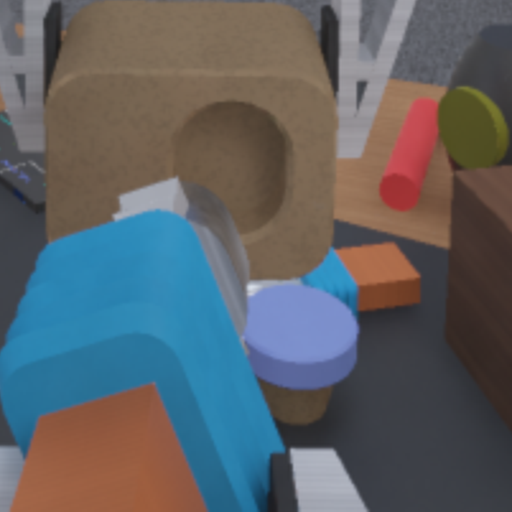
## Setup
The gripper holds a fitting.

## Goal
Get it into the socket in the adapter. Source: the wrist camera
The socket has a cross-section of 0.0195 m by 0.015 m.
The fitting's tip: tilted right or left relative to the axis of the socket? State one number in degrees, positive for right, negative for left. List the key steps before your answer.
Tip at x=188, y=245
30 mm back along its center line: x=162, y=431
If it were straight, that would be at x=188, y=458
The difference has a component of 24.7 px left
At about 11.36 px/mm, that's 24.7 / 11.36 = 2.2 mm
Its rear end leans asin(2.2 / 30) = 4° that way, so its tip points right
=> 4

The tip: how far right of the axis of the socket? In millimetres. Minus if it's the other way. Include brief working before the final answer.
Tip at x=188, y=245, socket at x=230, y=174
Gap along the axis ≈ 15.1 mm
Pushed straight in, it lands at x=188, y=174
Its miss has a component of 41.6 px left
Scale that way ≈ 7.58 px/mm
Offset = 41.6 / 7.58 = 5.5 mm
=> -5.5

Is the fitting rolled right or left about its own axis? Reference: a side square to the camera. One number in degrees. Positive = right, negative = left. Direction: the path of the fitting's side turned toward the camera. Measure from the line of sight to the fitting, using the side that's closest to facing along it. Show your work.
Across its tip, its midline runs from x=141, y=260 to x=236, y=230
Square to the camera, that would run from x=138, y=236 to x=239, y=254
So it's rolled about 29° left
=> -29

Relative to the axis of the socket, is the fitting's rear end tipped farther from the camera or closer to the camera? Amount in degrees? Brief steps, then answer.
If it were straight, the fitting would be seen about 35° from end-on
It's seen about 31° from end-on
Its rear end leans 35 - 31 = 4° closer to the camera, so its tip points farther from the camera
=> closer, 4°

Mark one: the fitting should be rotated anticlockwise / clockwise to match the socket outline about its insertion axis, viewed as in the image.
clockwise

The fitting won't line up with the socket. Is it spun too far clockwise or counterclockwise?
It's spun 22° too far counterclockwise.

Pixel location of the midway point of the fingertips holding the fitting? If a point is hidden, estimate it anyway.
x=160, y=485

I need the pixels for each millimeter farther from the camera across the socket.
6.8

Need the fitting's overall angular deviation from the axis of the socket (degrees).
7°
